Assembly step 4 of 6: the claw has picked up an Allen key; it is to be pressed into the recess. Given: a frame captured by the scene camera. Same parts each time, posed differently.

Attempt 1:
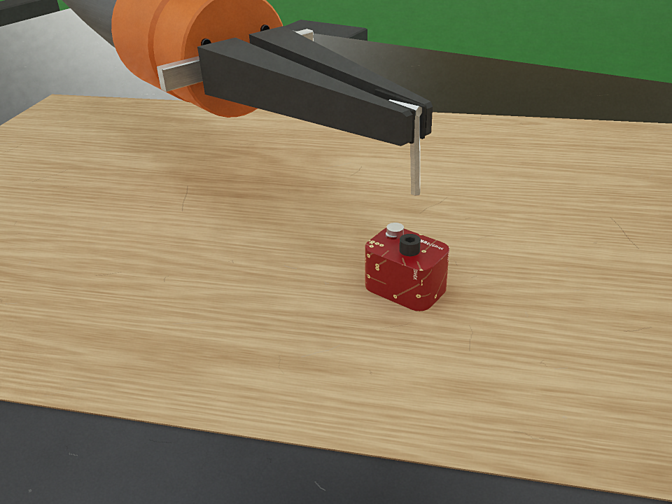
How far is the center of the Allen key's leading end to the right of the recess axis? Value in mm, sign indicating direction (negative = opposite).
+2

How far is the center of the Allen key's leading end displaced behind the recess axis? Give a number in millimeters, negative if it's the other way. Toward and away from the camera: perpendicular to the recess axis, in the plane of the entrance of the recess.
-6

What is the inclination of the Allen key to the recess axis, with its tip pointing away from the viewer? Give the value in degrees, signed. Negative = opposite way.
-1

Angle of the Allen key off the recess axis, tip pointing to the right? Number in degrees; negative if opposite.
+3

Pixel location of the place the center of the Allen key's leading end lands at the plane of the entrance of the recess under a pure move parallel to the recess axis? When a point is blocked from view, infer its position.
x=413, y=247

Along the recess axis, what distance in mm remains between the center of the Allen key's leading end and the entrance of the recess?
26 mm

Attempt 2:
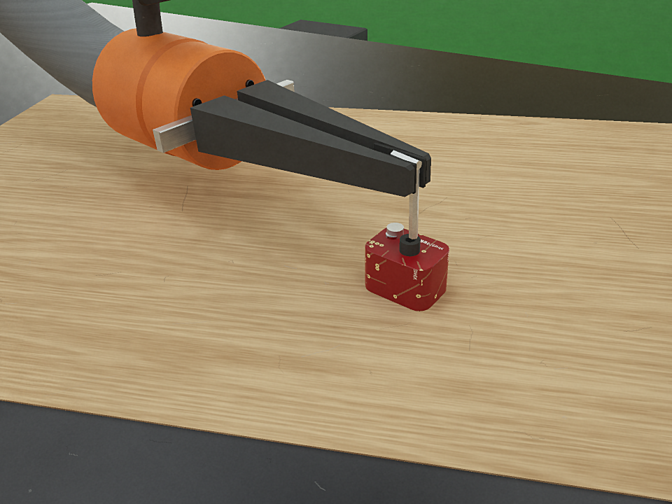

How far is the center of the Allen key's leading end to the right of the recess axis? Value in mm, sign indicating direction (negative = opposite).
+1

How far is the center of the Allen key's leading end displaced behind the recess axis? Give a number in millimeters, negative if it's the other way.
-1

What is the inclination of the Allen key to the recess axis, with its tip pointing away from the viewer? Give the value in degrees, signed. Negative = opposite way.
-1

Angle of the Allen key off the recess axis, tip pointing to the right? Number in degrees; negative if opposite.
+1

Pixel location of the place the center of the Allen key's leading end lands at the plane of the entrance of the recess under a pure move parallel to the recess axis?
x=413, y=240

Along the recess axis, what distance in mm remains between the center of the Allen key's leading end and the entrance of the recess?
2 mm

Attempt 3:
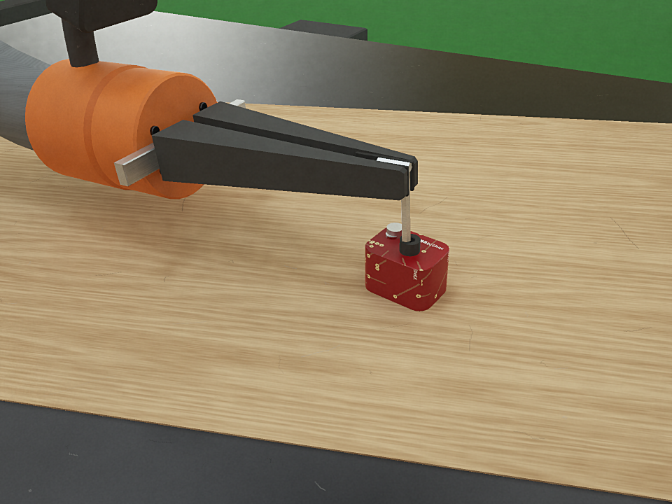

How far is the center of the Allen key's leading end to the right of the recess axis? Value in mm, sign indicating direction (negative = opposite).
-2

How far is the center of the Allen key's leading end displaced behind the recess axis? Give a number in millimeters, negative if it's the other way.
-1

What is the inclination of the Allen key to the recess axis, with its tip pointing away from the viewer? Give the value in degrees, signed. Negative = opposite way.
-2

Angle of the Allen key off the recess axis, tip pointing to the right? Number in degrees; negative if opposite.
+2

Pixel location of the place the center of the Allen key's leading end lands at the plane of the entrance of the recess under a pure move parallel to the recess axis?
x=406, y=240

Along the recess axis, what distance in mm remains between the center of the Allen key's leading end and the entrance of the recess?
0 mm

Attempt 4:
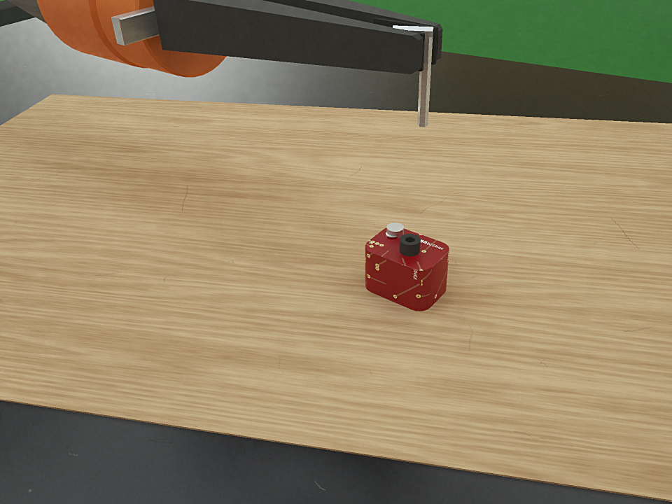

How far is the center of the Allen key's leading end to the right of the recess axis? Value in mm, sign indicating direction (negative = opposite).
+3

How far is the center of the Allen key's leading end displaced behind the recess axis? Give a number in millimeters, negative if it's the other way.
-1

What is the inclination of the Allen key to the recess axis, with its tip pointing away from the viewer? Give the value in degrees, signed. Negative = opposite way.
0

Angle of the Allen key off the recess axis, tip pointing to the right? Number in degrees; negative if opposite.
0

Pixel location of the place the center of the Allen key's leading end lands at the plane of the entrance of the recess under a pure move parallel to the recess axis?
x=417, y=240

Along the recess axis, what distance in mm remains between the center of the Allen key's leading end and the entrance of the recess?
52 mm

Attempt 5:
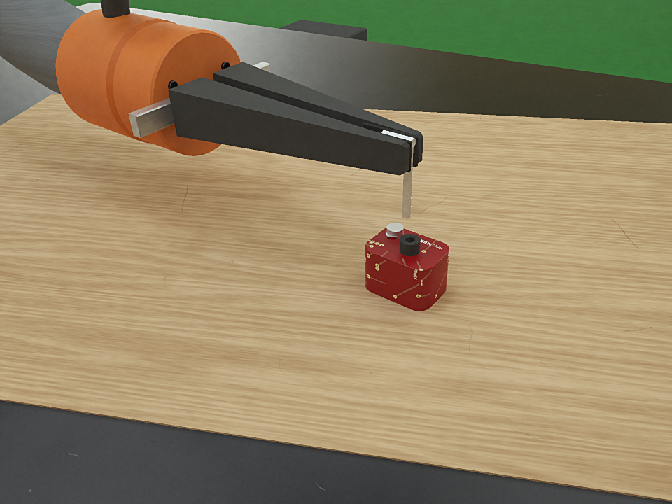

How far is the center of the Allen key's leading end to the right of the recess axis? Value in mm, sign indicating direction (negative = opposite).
-2

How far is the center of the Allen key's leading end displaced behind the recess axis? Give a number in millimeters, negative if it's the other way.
+1

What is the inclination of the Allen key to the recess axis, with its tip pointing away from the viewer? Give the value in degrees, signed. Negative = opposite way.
0

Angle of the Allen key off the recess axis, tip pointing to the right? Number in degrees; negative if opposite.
0

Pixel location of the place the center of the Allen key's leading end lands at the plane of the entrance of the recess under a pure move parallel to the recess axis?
x=405, y=237

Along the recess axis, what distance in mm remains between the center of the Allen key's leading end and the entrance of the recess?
10 mm

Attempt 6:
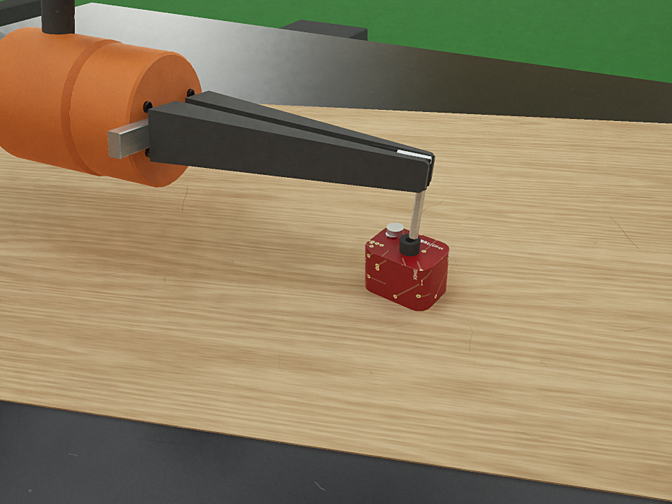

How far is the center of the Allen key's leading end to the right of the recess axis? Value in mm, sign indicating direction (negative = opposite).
+1

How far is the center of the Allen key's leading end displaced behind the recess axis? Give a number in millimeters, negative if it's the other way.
-1

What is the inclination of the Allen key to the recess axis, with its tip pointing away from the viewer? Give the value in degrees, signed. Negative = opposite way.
-9

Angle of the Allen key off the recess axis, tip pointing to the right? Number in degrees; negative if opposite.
-6

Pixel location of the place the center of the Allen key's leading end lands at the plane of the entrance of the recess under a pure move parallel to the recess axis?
x=413, y=240

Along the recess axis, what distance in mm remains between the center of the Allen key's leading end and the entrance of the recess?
1 mm

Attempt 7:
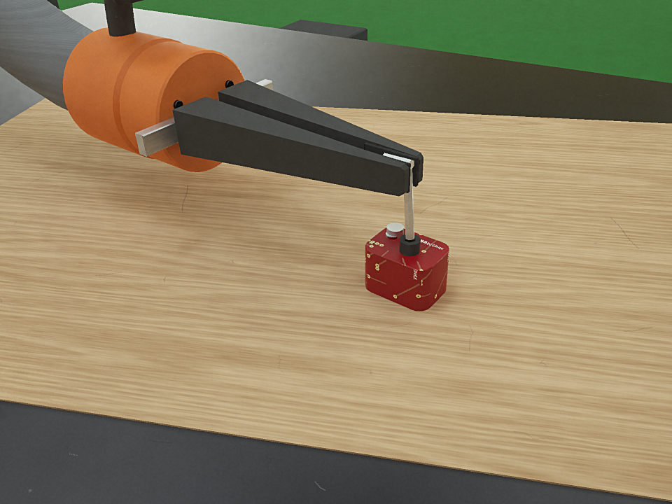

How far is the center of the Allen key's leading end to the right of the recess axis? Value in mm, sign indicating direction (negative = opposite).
0

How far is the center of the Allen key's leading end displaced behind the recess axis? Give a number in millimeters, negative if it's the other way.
0

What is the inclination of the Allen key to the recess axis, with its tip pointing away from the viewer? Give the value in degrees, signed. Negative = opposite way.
-4

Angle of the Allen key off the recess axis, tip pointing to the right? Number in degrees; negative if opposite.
+4

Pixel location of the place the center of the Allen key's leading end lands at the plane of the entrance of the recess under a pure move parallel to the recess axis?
x=410, y=239

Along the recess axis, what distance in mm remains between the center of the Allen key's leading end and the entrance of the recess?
0 mm

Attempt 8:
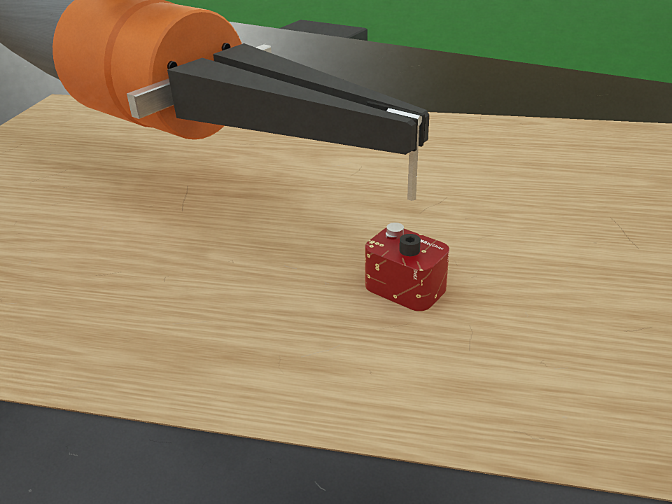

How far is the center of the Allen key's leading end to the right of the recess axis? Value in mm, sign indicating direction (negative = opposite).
0

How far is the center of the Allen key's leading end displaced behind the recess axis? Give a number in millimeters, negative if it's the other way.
0

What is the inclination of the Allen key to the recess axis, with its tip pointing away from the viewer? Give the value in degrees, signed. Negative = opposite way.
0

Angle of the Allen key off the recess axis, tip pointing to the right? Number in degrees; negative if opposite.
0

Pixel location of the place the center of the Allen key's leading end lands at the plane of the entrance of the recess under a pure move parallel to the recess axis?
x=410, y=239

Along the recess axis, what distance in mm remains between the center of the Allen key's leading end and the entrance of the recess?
20 mm
